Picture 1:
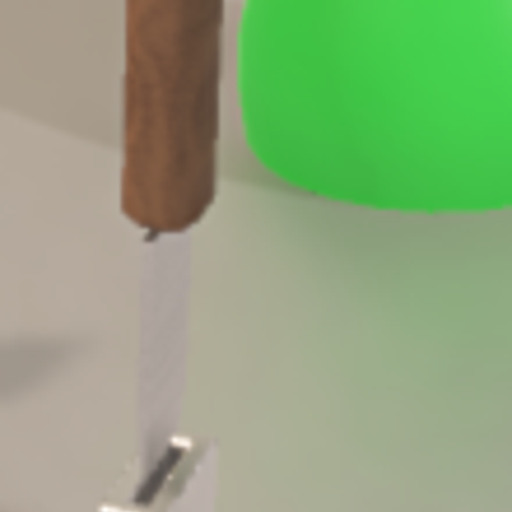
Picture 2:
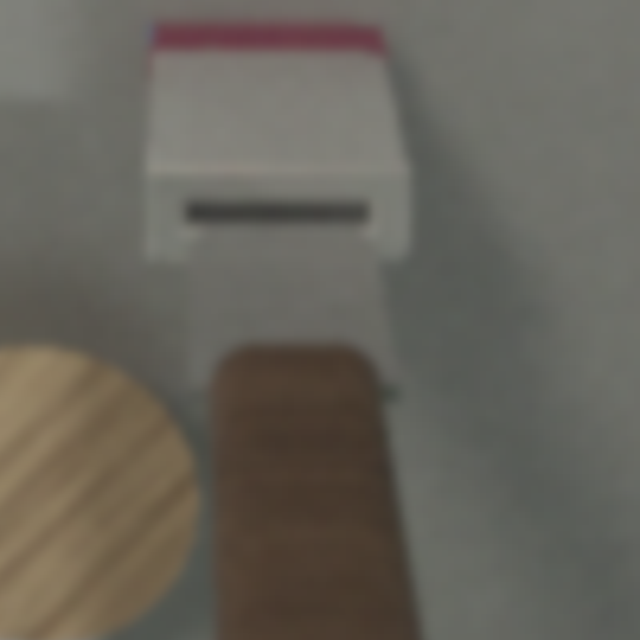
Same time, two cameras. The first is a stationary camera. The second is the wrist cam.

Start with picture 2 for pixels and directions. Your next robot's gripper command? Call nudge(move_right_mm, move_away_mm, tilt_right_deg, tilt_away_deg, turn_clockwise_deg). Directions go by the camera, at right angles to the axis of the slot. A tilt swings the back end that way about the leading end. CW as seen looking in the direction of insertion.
nudge(0.0, 0.0, 0, 0, 0)
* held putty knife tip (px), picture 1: x=160, y=453
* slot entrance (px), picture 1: x=159, y=471
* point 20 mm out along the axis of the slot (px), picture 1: x=163, y=361
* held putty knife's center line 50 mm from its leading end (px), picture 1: x=169, y=169
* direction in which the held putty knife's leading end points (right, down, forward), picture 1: [-0.07, 0.80, 0.60]
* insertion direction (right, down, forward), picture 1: [-0.07, 0.80, 0.60]
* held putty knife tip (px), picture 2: x=279, y=226
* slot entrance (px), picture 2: x=278, y=215
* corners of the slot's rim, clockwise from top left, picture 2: x=184, y=202, x=372, y=202, x=372, y=228, x=184, y=228
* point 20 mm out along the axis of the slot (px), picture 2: x=284, y=286
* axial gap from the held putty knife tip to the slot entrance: 3.3 mm
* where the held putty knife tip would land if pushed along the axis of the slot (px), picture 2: x=278, y=215
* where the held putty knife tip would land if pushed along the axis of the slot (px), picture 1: x=159, y=471
